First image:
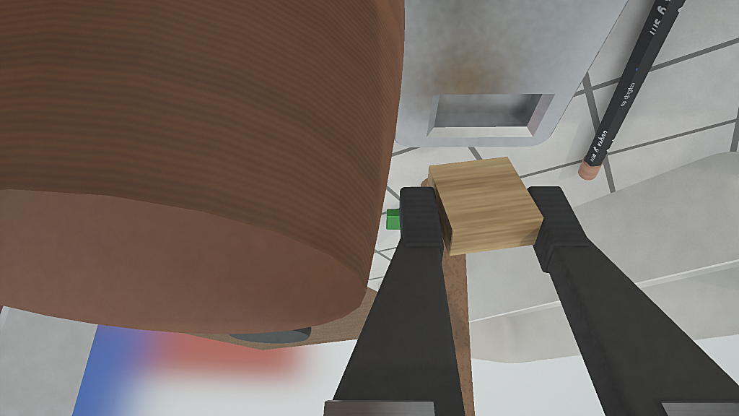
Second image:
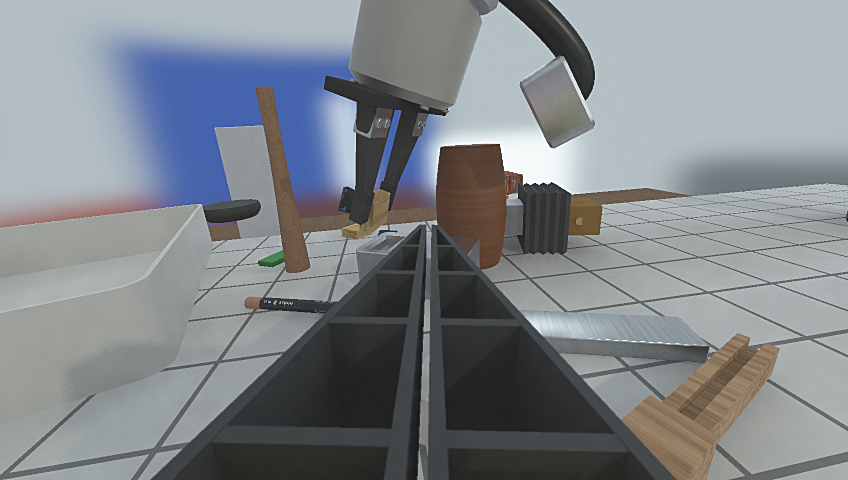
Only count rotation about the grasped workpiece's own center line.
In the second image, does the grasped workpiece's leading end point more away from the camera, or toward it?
away
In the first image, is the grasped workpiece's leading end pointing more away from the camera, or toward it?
away
